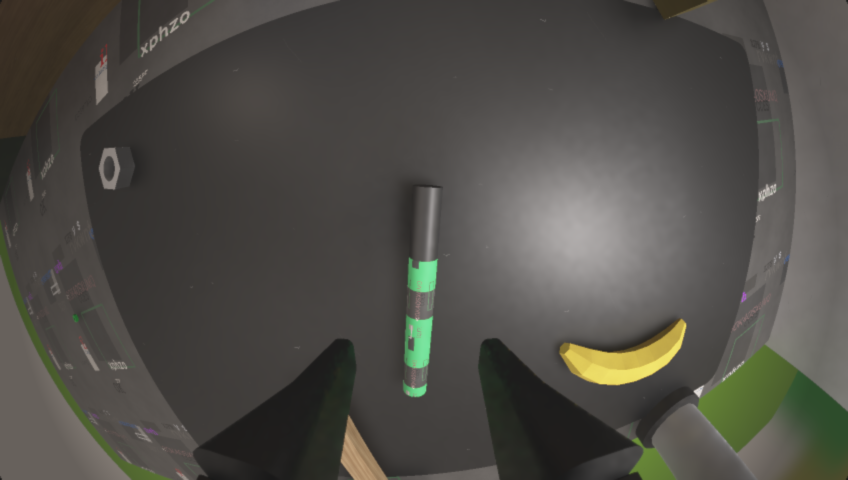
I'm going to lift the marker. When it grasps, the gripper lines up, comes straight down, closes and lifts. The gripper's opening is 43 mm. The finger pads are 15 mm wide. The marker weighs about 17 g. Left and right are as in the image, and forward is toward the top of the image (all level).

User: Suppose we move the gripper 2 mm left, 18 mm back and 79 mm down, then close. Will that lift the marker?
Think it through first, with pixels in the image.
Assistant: Open fingertips: (377, 300) and (448, 300)
Their height above the table: 7 mm
Way in: clear.
The fingers overlap it by 9 mm from their tips.
Width at the pads: 15 mm
Once gripped, the pads press on it head-on.
Weight: about 17 g
Center of mass: (420, 303), 2 mm horizontally from the middle of where it's gripped
The pads can hold that.
Answer: Yes.

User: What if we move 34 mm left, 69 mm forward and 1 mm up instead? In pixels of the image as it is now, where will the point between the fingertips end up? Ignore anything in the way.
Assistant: (297, 149)

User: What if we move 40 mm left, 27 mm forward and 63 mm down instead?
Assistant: (339, 235)

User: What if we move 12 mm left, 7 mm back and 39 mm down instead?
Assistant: (390, 318)

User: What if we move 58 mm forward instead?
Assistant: (415, 181)
